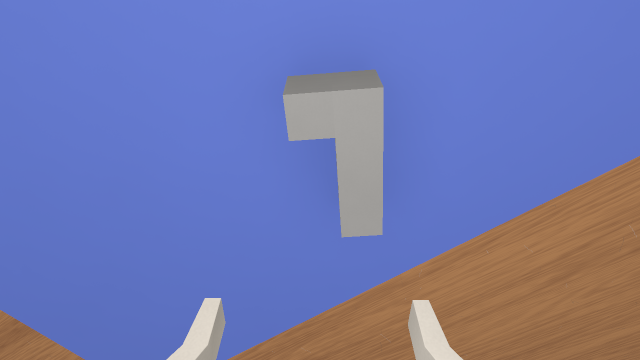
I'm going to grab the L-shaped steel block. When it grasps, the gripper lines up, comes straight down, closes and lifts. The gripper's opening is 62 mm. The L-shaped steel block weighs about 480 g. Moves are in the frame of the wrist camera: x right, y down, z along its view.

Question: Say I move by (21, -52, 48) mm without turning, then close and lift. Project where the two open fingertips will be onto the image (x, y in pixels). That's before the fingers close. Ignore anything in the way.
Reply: (295, 160) and (431, 161)

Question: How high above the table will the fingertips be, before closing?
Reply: 31 mm

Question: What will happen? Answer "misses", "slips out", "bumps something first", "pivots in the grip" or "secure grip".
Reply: misses
